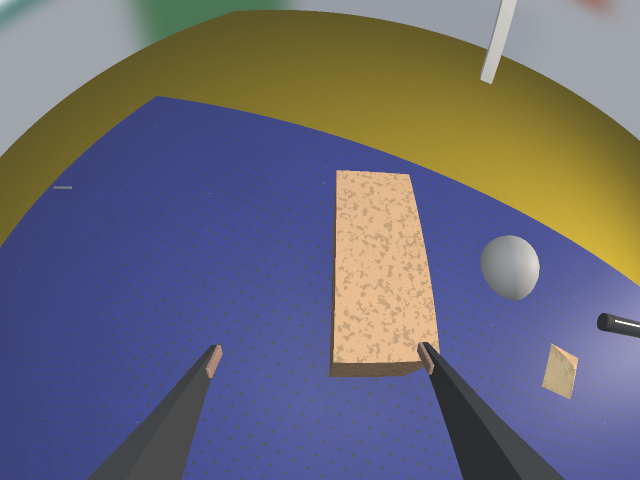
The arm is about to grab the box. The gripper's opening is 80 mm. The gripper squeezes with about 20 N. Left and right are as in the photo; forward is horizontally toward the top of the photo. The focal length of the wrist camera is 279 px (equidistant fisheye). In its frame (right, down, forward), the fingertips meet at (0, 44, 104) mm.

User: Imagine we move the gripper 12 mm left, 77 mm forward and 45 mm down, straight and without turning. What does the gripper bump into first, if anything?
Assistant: The box

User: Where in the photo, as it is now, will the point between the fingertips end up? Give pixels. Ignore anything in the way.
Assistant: (301, 248)

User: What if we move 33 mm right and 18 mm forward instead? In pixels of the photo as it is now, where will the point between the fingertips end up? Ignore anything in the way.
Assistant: (396, 308)

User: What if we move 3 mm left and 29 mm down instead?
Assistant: (313, 363)

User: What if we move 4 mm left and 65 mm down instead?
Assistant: (313, 371)

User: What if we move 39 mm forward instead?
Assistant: (319, 266)
